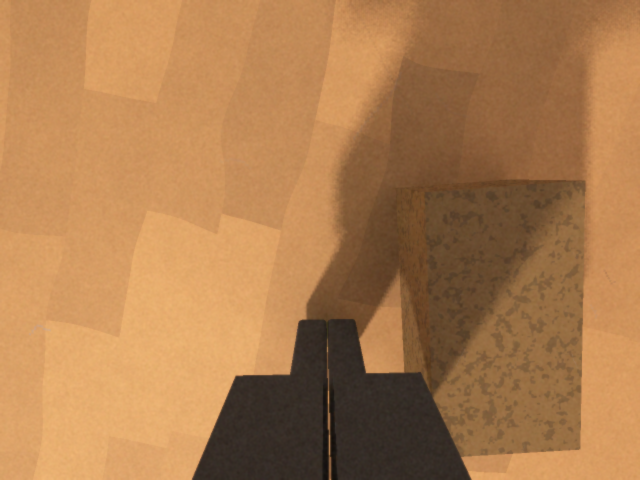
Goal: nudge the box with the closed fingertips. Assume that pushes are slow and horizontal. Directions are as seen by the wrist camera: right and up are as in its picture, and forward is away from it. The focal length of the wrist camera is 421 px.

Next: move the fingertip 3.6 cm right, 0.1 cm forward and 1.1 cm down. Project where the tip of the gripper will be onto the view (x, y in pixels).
(436, 368)

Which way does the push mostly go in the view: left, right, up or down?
right

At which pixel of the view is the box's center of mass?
(476, 302)

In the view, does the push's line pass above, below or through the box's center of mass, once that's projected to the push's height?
Below it

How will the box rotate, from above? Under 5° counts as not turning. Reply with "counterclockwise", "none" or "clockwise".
counterclockwise
